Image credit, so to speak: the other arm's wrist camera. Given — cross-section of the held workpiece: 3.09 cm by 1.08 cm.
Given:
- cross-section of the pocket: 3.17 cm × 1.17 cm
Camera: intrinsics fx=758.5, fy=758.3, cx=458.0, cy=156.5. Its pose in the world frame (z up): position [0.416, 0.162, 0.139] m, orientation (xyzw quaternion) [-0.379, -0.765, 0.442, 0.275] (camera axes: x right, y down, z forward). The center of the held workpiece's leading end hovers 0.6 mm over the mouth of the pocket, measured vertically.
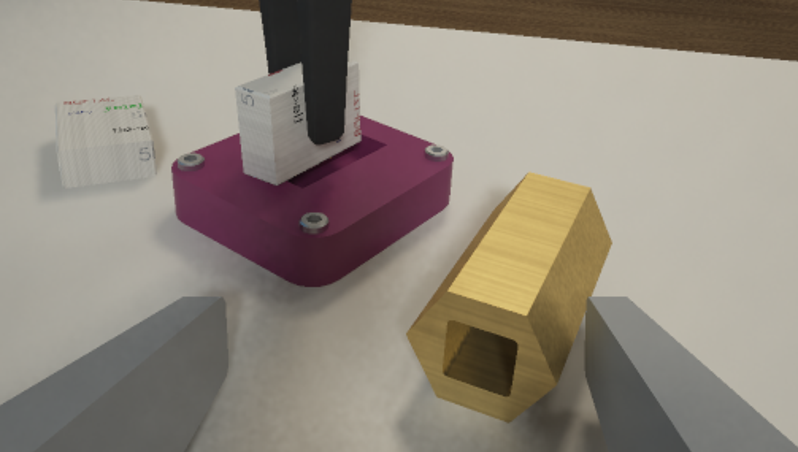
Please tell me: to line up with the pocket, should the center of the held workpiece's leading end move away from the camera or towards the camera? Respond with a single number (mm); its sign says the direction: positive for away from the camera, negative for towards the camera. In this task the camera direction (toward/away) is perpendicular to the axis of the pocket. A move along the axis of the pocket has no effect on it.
1.1
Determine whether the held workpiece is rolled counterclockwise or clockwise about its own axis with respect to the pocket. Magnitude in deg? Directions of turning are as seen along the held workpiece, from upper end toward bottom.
Counterclockwise, 2°
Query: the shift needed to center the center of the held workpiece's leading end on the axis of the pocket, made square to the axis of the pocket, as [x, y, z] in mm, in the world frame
[-5.2, 3.8, 0.0]
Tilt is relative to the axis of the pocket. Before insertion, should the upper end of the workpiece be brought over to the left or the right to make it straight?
right
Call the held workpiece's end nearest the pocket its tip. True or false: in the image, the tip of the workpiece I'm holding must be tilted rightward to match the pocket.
False
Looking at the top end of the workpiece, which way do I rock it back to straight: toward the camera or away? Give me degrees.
Toward the camera, 2°
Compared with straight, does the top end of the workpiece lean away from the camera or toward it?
away
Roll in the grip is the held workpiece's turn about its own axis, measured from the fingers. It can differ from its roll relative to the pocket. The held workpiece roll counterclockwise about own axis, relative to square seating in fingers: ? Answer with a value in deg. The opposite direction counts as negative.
19
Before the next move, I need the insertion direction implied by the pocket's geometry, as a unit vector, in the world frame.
[0.00, 0.00, -1.00]
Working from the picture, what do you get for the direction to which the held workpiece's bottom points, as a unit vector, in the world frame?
[-0.01, 0.06, -1.00]
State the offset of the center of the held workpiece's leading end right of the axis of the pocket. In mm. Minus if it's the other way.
-6.3
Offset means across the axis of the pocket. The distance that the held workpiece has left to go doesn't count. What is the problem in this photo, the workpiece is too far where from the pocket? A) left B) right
A
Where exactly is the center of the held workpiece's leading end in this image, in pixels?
(305, 157)
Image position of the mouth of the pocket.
(330, 157)
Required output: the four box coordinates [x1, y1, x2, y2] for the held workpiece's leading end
[247, 133, 358, 186]
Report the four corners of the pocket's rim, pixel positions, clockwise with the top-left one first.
(267, 172), (354, 131), (387, 144), (302, 188)
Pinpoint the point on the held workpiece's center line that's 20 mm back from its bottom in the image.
(300, 83)
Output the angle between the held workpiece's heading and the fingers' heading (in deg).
4°
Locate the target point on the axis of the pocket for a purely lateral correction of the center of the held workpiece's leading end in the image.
(330, 155)
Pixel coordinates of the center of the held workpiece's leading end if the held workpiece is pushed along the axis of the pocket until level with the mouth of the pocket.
(305, 159)
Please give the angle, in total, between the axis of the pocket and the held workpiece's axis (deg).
3°
